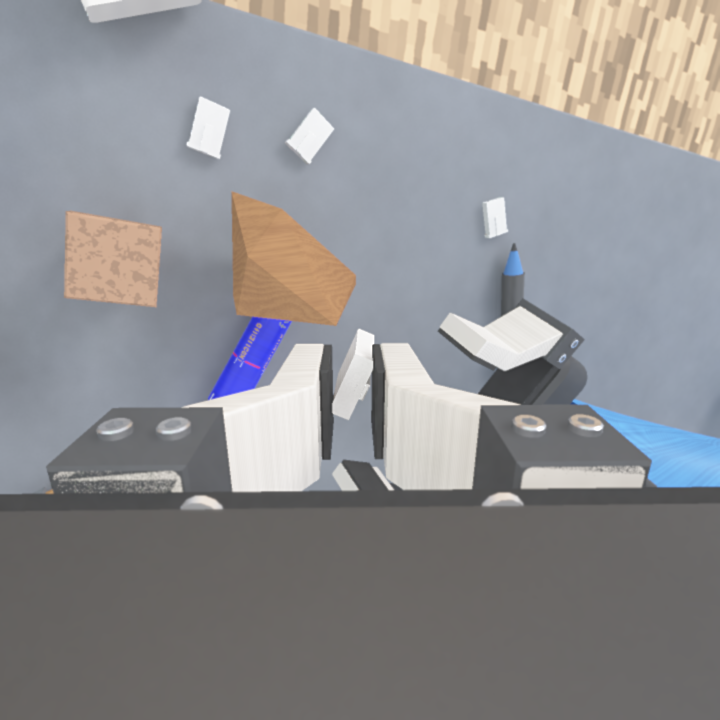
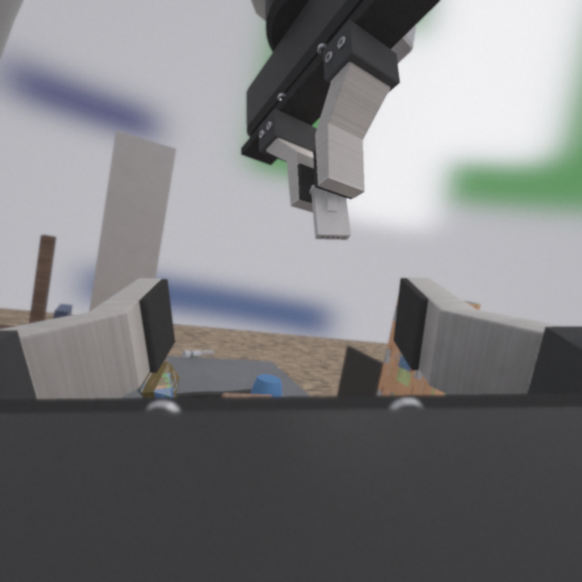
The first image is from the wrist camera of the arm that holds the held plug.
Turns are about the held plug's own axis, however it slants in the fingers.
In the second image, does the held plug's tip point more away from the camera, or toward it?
toward

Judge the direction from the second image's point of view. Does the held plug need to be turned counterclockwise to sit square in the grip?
no
